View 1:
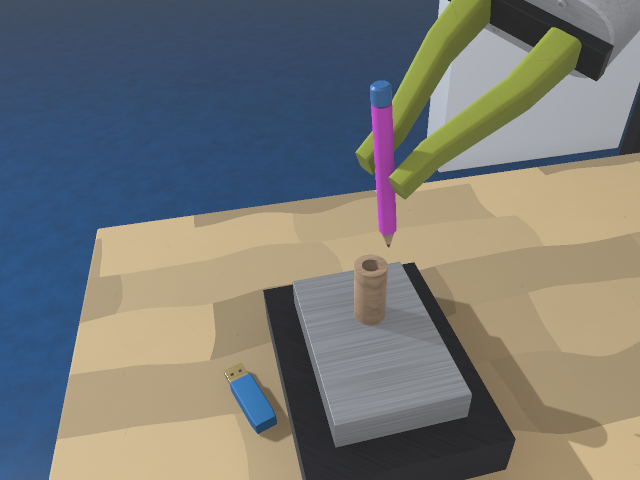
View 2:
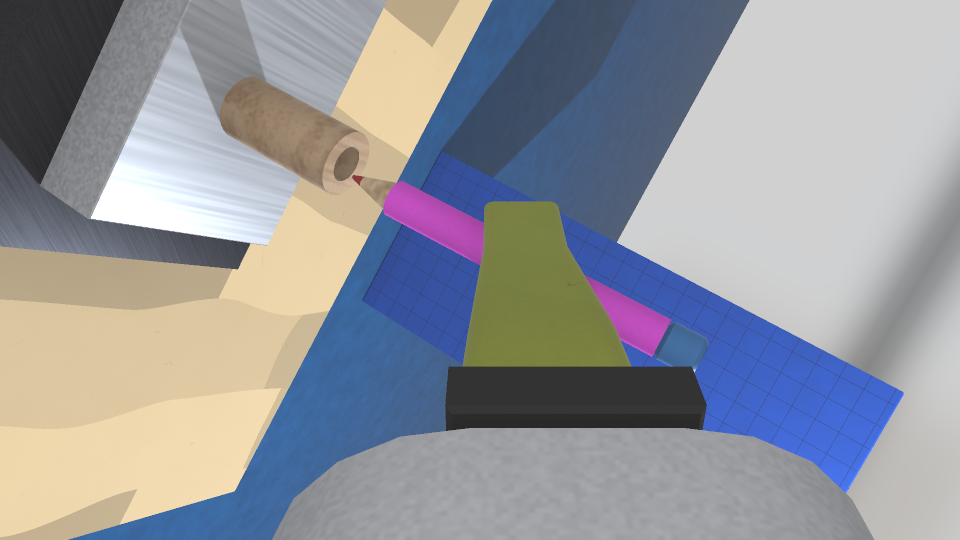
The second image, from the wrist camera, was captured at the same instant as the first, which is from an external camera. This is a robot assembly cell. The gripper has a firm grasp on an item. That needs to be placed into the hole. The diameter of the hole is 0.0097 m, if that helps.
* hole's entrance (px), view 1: [370, 265]
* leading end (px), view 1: [388, 247]
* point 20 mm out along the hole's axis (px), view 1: [371, 235]
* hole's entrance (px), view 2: [346, 164]
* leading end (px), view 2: [353, 176]
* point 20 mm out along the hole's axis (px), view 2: [407, 198]
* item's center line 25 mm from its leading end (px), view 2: [440, 222]
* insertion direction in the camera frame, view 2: [-0.82, -0.47, 0.33]
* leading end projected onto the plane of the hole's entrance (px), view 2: [324, 160]
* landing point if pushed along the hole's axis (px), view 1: [387, 260]
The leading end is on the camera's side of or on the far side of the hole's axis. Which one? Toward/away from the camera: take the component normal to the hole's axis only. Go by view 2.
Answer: camera's side
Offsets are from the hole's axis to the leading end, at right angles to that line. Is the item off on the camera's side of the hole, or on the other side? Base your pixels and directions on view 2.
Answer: the camera's side
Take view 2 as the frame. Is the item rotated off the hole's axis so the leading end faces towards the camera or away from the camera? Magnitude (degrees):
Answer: 5° towards
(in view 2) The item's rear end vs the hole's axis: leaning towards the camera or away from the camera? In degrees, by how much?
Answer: 5° away
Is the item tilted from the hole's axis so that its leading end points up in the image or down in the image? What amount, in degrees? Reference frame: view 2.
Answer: 2° down
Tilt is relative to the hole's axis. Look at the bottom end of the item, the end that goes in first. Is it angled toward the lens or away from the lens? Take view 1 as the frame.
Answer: away
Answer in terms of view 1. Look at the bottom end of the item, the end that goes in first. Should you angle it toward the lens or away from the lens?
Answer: toward
